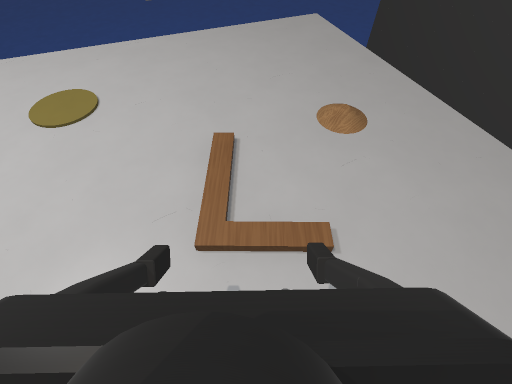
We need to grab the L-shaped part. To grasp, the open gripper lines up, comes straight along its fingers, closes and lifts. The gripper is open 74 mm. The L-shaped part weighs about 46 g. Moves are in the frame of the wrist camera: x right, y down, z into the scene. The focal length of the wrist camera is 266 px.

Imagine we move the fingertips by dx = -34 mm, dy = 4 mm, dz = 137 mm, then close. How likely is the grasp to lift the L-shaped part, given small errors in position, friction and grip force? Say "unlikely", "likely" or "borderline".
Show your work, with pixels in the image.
Open fingertips: (179, 228) and (249, 227)
Their height above the table: -11 mm
Way in: a finger hits the L-shaped part at (257, 243).
Answer: unlikely

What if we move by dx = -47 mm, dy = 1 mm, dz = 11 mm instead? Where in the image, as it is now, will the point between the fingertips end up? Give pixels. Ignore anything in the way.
(159, 252)

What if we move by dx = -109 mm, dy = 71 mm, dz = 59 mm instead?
(100, 329)

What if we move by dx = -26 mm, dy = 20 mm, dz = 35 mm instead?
(203, 272)

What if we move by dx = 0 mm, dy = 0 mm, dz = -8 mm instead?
(237, 259)
